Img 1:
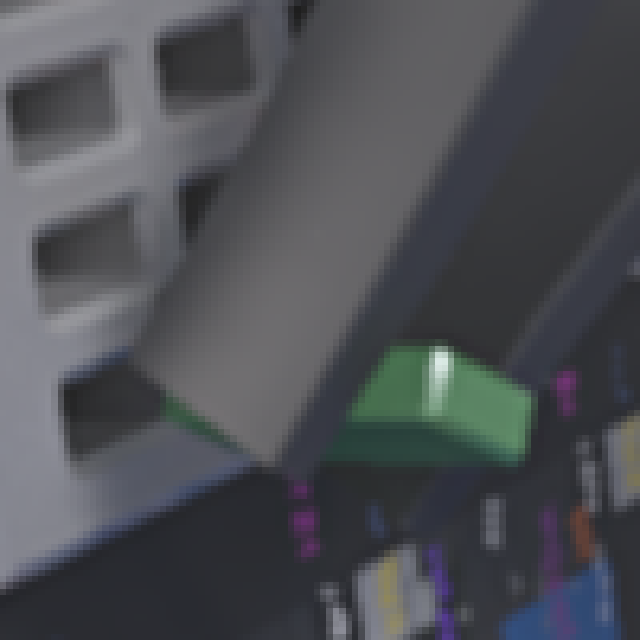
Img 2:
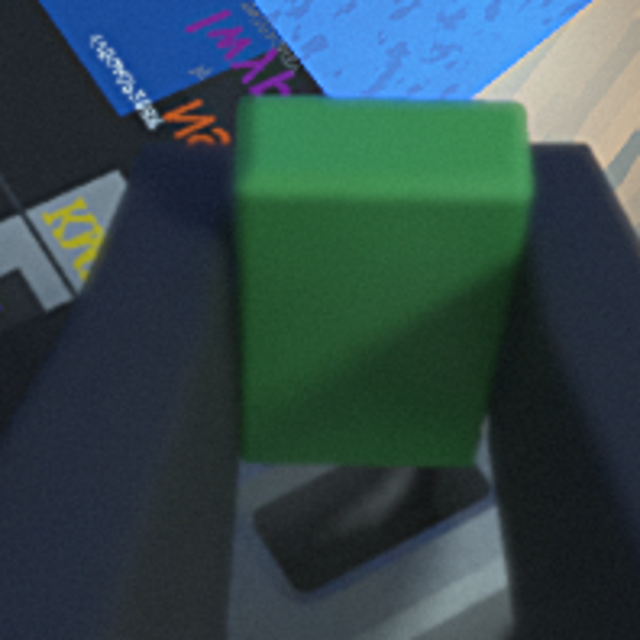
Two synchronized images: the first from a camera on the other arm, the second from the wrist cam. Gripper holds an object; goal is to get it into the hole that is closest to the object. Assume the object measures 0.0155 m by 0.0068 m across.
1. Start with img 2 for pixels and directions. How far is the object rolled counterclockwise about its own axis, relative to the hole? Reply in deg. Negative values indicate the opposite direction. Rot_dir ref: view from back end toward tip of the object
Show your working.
Across its tip, its midline runs from [251, 425] to [462, 429]
Matched to the hole, that would run from [265, 473] to [445, 382]
So it's rolled about 31° clockwise
=> -31

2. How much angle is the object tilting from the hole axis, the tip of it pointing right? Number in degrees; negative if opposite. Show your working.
Tip at [357, 427]
30 mm back along its center line: [383, 144]
If it were straight, that would be at [372, 145]
The difference has a component of 11.5 px right
At about 18.84 px/mm, that's 11.5 / 18.84 = 0.6 mm
Its back end leans asin(0.6 / 30) = 1° that way, so its tip points left
=> -1

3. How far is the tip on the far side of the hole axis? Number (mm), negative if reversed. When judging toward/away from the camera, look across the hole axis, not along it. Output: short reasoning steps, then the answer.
Img 2: tip at [357, 427], hole at [372, 493]
Img 1: tip at [212, 406], hole at [123, 404]
Let g be the gap along the axis, d the offset away from img 2's camera, and s the offset to the right in img 2
s ≈ -1.3 mm
In img 2 it looks 4.3 mm out along the axis: 0.47 g + 0.88 d + 0.01 s = 4.3
In img 1 it looks 8.4 mm out along the axis: 0.78 g - 0.2 d - 0.59 s = 8.4
Solving: g = 9.7 mm, d = -0.3 mm
=> -0.3
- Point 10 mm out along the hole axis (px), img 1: [206, 404]
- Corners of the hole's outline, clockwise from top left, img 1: [64, 388], [167, 343], [180, 419], [78, 466]
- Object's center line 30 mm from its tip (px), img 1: [480, 407]
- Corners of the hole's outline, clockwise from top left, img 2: [244, 504], [440, 402], [499, 482], [299, 590]
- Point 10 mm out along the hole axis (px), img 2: [377, 422]
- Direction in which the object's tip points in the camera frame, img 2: [-0.03, 0.55, 0.84]
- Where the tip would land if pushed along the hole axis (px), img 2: [353, 495]
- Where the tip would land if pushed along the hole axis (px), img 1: [132, 406]

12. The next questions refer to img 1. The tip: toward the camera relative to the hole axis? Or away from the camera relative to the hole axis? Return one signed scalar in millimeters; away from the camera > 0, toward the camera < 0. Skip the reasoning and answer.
1.3

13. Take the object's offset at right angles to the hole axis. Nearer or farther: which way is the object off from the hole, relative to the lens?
Farther

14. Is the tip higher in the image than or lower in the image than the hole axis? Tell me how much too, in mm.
Lower, 0.2 mm
